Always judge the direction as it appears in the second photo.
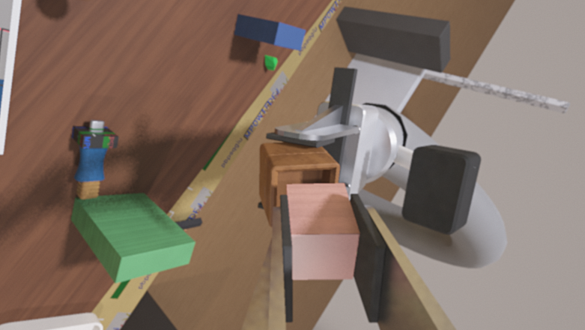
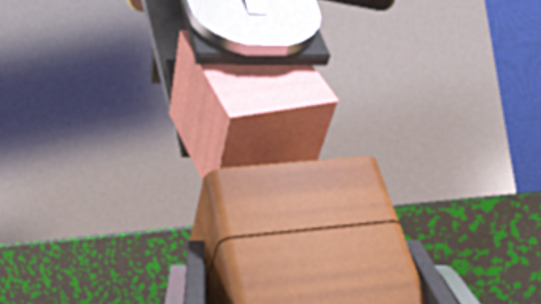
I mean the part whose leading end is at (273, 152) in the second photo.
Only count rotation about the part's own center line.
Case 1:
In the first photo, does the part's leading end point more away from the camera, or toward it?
away

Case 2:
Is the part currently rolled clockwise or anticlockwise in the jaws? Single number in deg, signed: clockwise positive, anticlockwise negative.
0.0
